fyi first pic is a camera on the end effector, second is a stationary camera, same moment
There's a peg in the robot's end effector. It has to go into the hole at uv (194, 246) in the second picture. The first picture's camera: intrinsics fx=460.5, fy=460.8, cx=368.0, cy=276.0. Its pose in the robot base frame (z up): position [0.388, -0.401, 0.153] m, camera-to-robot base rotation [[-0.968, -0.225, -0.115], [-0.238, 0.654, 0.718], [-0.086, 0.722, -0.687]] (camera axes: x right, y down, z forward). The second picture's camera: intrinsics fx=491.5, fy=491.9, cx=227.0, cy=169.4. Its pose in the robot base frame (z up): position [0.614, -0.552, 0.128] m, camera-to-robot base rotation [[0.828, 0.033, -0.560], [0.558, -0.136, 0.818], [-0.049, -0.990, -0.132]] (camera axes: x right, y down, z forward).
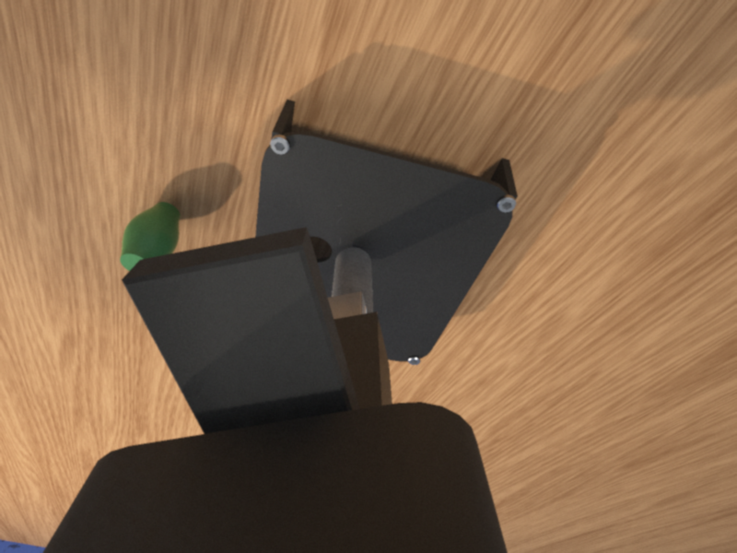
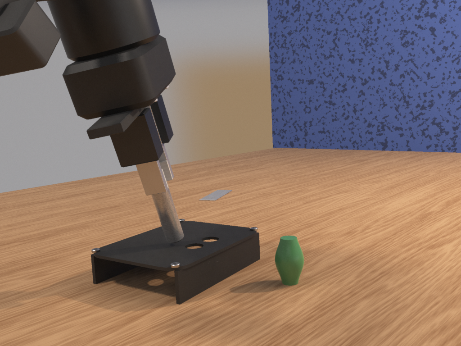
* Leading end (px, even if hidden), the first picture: (353, 262)
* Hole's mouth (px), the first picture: (314, 249)
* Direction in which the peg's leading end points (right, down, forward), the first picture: [-0.01, -0.49, 0.87]
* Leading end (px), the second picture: (175, 239)
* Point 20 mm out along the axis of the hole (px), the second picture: (192, 219)
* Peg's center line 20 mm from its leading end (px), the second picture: (168, 216)
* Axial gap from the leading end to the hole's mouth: 4.0 mm
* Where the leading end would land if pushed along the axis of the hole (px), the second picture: (176, 244)
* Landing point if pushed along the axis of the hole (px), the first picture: (354, 254)

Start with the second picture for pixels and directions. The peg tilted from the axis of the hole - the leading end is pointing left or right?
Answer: Right

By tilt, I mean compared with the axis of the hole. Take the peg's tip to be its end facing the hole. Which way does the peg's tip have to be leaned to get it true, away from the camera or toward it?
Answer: Toward

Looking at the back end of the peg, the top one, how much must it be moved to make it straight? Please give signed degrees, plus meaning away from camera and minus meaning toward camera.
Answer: +13°

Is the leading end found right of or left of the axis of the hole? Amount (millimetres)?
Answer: 13.4 mm left

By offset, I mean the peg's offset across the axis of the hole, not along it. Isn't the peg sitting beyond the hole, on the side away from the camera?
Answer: Yes

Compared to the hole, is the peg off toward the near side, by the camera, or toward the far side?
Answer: Toward the far side, 8.1 mm.
